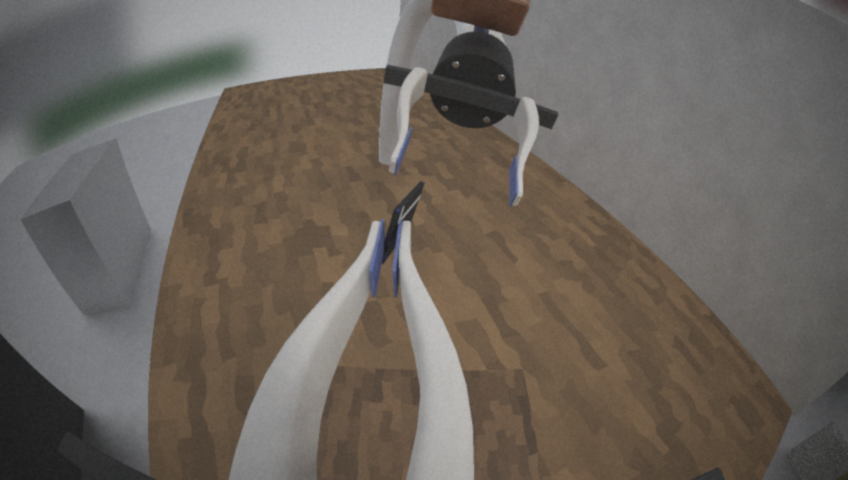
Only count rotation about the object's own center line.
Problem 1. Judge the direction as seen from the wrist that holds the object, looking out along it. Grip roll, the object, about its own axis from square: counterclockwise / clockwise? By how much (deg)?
clockwise, 18 deg

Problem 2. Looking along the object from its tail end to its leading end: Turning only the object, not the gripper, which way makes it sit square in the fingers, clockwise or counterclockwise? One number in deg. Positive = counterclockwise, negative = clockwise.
+18

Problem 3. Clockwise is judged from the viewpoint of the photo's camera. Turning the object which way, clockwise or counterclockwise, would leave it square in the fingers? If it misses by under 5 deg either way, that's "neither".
counterclockwise
